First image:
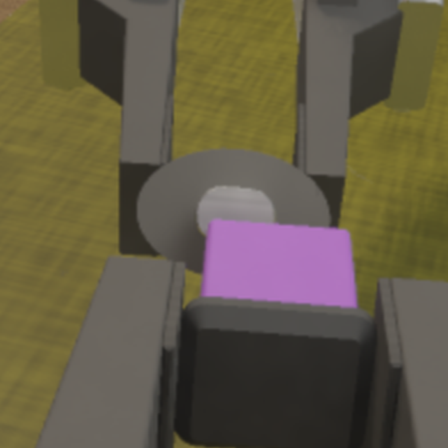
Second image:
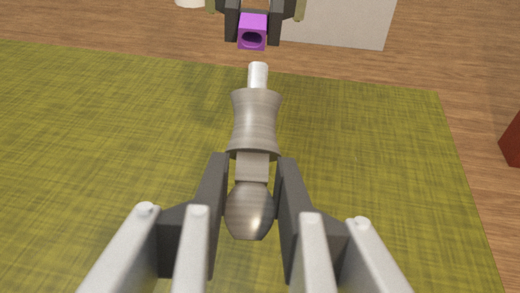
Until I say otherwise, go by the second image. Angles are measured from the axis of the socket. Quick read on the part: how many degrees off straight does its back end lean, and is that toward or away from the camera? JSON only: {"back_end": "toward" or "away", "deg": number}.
{"back_end": "away", "deg": 22.7}
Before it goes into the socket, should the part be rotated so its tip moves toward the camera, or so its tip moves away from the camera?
It should be rotated so its tip moves away from the camera.
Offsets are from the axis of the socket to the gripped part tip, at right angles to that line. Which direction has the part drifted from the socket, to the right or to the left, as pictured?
It has drifted to the right.
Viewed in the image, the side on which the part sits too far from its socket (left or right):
Right
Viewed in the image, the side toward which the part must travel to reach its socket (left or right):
Left
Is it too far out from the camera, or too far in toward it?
Too far out from the camera, 2.5 mm.
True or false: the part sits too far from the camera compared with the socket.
True
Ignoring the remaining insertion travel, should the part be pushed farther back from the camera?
No.
